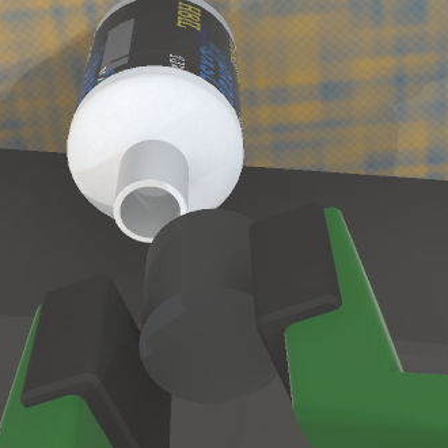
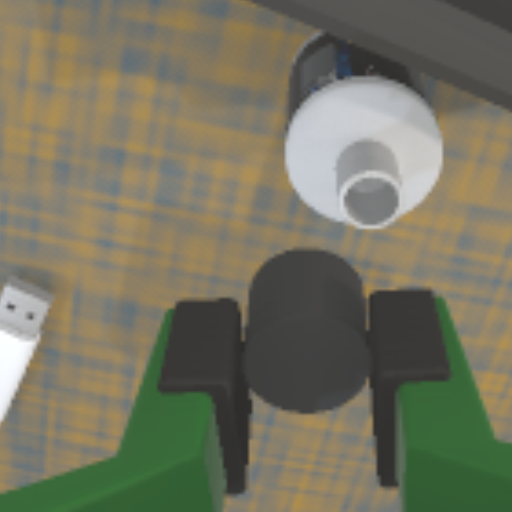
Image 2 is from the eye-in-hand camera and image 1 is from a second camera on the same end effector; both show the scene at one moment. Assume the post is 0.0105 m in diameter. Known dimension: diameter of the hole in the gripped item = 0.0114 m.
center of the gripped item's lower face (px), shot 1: (212, 263)
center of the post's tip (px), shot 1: (150, 212)
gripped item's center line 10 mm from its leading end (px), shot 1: (213, 315)
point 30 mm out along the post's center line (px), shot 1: (138, 351)
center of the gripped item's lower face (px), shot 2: (306, 296)
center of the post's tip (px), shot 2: (371, 201)
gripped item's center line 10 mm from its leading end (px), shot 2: (306, 339)
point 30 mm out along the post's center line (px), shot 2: (386, 310)
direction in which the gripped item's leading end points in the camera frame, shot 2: [0.00, -0.47, 0.88]
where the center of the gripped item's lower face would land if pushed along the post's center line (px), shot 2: (306, 220)
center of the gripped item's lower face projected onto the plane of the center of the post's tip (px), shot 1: (211, 173)

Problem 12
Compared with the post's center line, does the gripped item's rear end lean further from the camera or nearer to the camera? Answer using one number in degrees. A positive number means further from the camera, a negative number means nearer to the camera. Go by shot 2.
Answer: 0

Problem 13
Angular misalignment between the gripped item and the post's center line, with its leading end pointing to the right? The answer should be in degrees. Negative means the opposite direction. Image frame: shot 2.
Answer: 0

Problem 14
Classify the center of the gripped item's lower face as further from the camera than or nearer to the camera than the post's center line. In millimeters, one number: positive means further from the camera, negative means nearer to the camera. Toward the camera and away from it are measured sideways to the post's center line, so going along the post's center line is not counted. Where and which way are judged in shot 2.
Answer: 3

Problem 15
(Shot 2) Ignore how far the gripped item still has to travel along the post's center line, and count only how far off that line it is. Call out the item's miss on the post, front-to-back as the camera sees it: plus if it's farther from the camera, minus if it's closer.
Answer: +3 mm
